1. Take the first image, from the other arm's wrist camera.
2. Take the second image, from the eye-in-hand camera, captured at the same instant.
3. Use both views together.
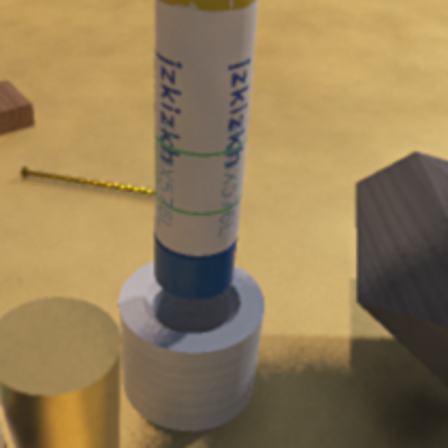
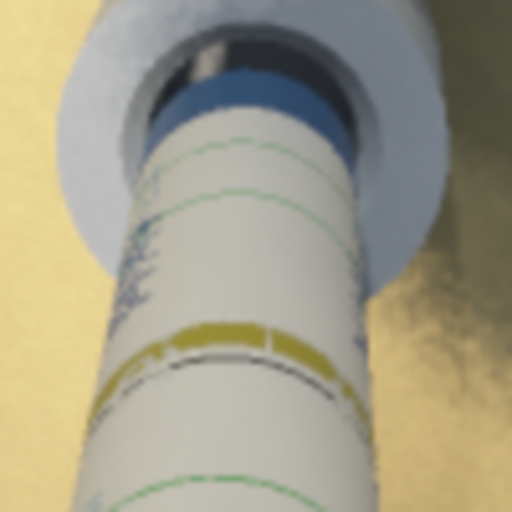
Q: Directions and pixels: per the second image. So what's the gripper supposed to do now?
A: It's lined up and straight, so push it straight in.
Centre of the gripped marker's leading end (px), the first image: [193, 276]
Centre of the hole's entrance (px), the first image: [192, 299]
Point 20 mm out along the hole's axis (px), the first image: [195, 225]
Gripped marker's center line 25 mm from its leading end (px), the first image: [198, 176]
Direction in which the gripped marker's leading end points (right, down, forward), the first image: [0.01, 0.78, 0.62]
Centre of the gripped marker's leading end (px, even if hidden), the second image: [248, 171]
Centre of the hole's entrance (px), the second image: [251, 150]
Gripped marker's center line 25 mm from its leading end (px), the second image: [241, 269]
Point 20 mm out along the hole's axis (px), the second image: [240, 221]
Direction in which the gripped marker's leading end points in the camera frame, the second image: [-0.02, -0.34, 0.94]
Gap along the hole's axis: 7 mm
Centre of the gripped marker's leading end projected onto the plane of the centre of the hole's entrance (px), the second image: [251, 149]
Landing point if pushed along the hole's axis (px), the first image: [192, 299]
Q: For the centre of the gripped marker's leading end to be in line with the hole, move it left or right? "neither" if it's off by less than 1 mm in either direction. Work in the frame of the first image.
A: neither
